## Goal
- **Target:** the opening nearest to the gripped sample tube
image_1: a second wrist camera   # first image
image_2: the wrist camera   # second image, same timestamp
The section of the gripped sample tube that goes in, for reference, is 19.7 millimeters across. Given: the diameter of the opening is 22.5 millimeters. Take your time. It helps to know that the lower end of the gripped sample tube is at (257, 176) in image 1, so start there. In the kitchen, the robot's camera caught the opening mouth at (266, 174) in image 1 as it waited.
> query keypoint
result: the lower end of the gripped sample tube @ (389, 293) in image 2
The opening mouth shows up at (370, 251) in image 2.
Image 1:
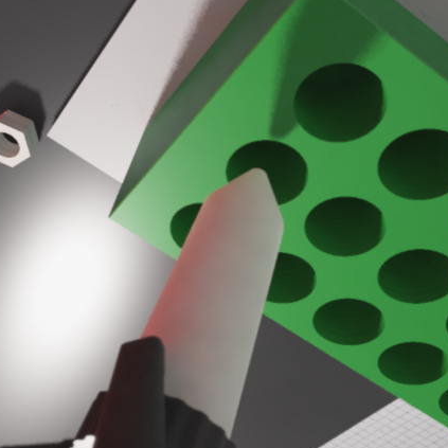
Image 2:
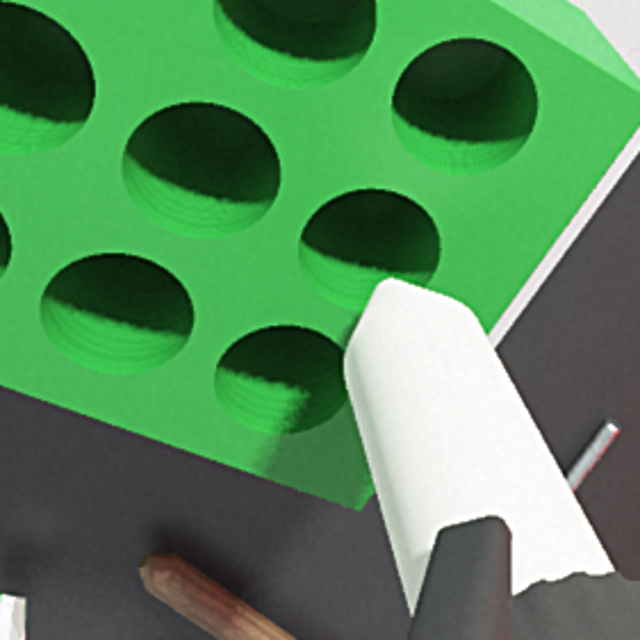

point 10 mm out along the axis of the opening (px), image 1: (265, 197)
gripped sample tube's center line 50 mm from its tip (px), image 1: (200, 333)
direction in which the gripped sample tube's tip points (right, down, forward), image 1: [0.33, -0.51, 0.80]
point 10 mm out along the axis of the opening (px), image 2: (371, 284)
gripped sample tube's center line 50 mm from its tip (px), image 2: (483, 522)
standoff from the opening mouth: 7 mm
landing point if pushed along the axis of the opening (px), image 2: (388, 271)
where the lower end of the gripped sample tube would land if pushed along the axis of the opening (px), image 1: (258, 161)
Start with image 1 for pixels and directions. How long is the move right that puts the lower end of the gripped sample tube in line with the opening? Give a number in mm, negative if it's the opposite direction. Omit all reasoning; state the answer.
2
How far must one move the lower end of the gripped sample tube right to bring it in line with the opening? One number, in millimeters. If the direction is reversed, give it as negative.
2
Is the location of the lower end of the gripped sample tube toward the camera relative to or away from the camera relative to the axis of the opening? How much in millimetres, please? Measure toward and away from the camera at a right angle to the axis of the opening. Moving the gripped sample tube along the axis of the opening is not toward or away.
toward, 4 mm
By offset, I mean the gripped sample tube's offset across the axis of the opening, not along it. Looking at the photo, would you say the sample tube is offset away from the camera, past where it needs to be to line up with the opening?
No
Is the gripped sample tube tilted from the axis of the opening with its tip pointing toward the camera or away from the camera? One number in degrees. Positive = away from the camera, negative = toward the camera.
-1
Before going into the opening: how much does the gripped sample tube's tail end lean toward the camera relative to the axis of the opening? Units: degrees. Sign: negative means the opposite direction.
-1
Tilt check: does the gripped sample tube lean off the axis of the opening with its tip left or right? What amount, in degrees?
right, 10 degrees
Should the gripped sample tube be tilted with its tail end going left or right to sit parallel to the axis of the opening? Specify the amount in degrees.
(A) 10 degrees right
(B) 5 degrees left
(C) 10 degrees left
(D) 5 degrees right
A
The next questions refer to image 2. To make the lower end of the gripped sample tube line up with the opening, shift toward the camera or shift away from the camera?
toward
